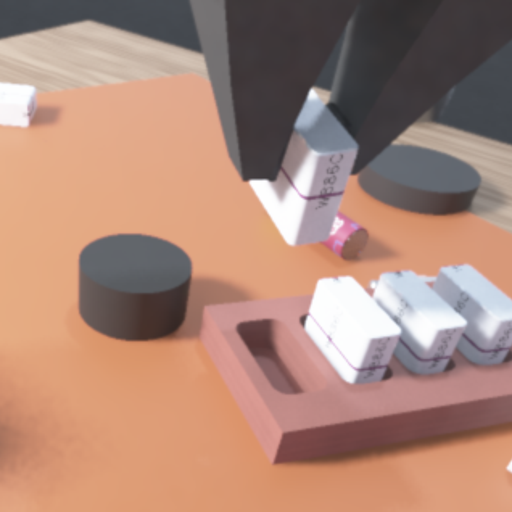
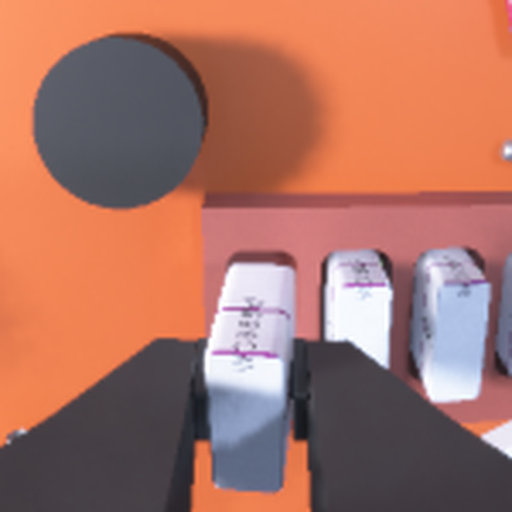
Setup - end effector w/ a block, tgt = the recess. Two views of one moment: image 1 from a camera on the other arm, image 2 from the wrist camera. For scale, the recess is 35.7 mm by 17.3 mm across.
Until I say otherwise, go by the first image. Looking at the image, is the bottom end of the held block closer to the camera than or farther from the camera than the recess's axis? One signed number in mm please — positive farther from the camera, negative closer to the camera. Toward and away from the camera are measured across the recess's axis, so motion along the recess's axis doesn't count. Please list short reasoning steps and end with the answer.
The first image: leading end at (288, 209), recess at (279, 354)
The second image: leading end at (262, 333), recess at (261, 320)
Let g be the gap along the axis, d the offset away from the first image's camera, and s the offset to the right in the first image
s ≈ -8.0 mm
In the first image it looks 39.3 mm out along the axis: 0.81 g + 0.59 d + 0.01 s = 39.3
In the second image it looks 2.5 mm out along the axis: 0.41 g - 0.76 d + 0.5 s = 2.5
Solving: g = 39.4 mm, d = 12.7 mm
=> 12.7
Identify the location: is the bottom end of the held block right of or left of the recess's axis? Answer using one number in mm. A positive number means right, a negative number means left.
-8.0
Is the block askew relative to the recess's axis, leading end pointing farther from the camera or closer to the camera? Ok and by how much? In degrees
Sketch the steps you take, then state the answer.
Leading end at (288, 209)
20 mm back along its center line: (304, 143)
If it were straight, that would be at (305, 136)
The difference has a component of 5.5 px closer to the camera
At about 1.42 px/mm, that's 5.5 / 1.42 = 3.9 mm
Its back end leans asin(3.9 / 20) = 11° that way, so its leading end points farther from the camera
=> Farther, 11°
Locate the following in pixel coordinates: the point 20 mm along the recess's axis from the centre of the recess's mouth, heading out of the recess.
(294, 298)
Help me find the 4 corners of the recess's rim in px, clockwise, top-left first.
(231, 322), (279, 317), (332, 388), (278, 396)
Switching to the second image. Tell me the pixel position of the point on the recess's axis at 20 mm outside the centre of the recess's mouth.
(261, 357)
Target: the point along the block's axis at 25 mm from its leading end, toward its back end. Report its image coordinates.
(247, 420)
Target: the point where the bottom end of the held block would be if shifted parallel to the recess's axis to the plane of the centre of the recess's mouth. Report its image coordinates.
(262, 261)
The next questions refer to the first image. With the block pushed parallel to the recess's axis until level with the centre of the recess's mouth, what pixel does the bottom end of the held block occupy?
(259, 324)
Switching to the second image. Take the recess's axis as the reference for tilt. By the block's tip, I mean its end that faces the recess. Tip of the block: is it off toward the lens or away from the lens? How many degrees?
Toward the lens, 10°
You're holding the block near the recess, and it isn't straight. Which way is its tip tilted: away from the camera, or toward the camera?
toward
